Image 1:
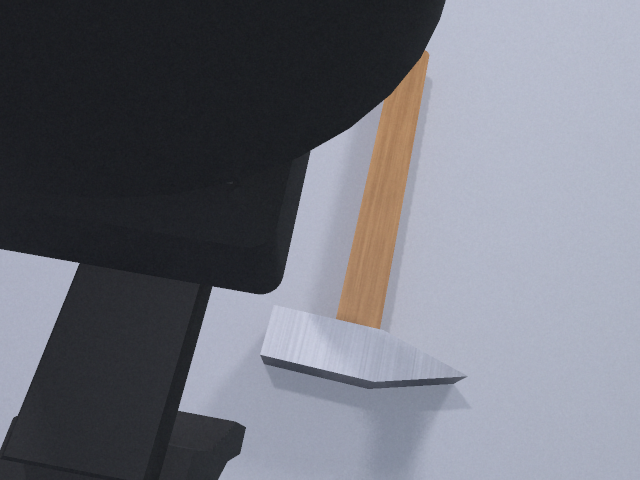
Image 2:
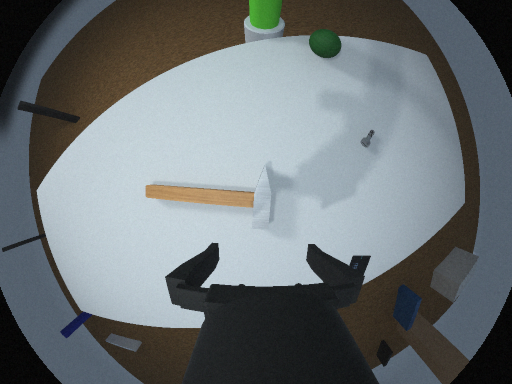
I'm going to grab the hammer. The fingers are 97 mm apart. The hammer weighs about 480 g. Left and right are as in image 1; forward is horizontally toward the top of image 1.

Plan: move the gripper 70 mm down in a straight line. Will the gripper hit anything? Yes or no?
No
